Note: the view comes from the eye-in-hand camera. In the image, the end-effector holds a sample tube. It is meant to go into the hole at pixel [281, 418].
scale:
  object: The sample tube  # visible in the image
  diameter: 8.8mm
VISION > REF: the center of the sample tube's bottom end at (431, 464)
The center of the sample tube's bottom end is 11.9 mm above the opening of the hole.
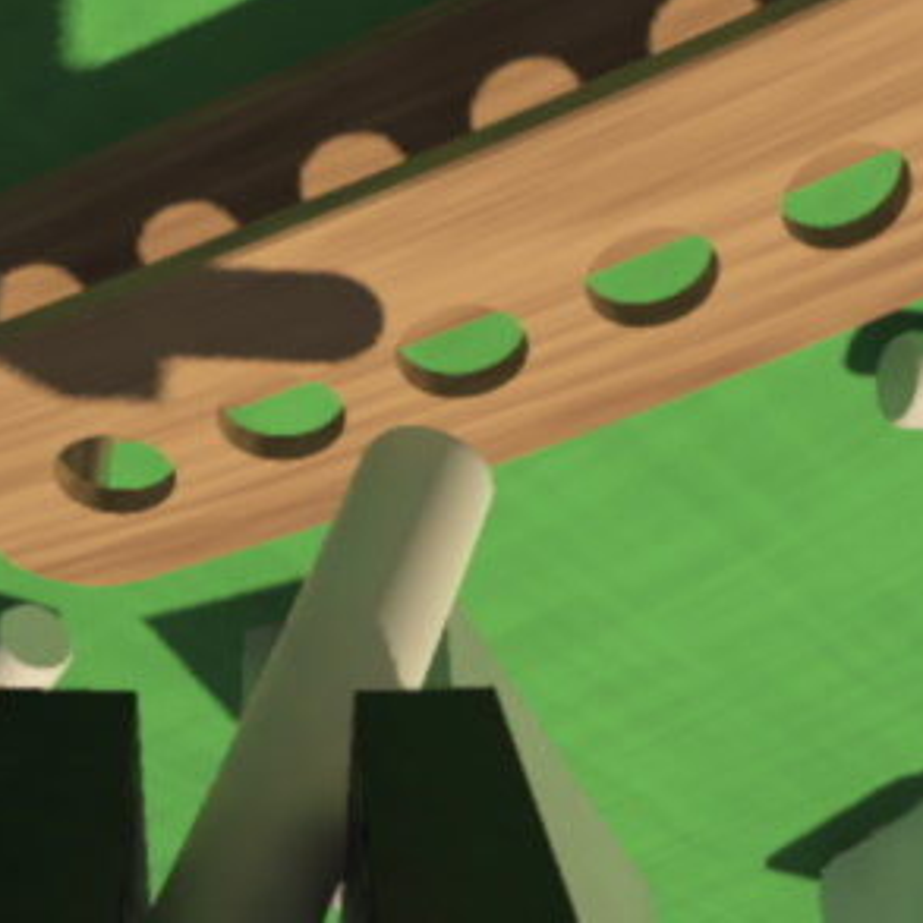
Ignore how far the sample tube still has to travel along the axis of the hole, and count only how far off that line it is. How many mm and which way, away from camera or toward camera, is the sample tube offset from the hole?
8 mm toward the camera.

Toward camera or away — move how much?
8 mm away from the camera.

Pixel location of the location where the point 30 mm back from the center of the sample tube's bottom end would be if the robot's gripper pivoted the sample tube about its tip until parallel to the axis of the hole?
(460, 883)

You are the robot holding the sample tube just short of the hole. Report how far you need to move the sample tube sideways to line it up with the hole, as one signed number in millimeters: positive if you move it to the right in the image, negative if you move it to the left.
-10 mm

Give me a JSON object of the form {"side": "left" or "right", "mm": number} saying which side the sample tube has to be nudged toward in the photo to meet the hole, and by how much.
{"side": "left", "mm": 10}

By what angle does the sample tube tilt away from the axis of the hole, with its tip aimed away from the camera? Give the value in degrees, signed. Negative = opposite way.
-5

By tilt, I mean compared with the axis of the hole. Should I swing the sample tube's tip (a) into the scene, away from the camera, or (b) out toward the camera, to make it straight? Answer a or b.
a

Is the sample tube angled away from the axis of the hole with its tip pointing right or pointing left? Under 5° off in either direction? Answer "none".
Right

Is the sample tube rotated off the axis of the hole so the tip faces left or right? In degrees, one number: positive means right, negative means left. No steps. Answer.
21

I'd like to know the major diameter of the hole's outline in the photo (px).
129 px

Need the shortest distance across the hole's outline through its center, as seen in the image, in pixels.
86 px
